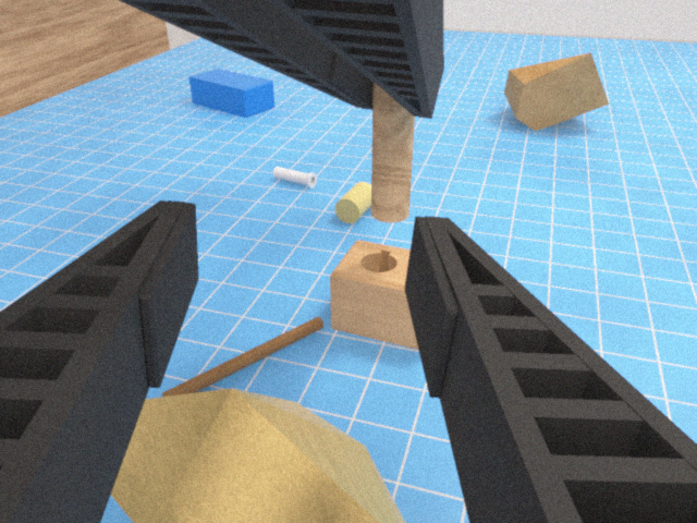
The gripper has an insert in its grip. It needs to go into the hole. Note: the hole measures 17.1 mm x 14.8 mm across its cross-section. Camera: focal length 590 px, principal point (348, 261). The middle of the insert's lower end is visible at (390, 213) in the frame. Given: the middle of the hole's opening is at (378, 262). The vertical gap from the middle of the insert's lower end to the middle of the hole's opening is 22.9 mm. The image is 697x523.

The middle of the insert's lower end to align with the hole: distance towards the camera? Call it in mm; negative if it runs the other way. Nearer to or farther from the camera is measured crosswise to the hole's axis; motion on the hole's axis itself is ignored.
-1
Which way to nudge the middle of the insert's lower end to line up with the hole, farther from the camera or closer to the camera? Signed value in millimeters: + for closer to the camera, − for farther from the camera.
-1
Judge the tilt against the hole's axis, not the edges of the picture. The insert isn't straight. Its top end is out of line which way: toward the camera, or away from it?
toward
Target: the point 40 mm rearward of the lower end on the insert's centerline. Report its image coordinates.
(393, 111)
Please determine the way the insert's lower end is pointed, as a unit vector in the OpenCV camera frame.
[0.01, 0.83, 0.56]
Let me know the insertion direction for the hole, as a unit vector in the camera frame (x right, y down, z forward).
[0.01, 0.85, 0.53]
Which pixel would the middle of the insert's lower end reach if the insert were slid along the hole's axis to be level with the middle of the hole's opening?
(388, 264)
